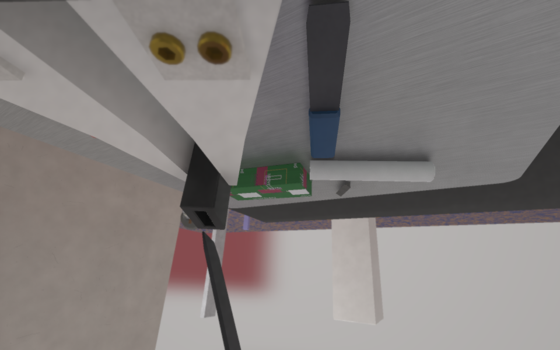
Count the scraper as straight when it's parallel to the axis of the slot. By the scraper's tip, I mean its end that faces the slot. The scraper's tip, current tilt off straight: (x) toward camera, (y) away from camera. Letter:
y
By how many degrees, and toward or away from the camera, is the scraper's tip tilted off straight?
11 degrees, away from the camera.
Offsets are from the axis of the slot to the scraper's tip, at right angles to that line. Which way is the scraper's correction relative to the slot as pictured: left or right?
Left
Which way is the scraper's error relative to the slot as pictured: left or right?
Right
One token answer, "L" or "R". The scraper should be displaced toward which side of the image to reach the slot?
L
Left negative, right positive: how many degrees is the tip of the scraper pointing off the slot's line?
-20°
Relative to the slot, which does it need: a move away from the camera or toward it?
toward
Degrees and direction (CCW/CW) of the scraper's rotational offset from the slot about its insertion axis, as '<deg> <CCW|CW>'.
6 CCW
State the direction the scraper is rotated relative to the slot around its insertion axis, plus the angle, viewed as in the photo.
counterclockwise, 6°
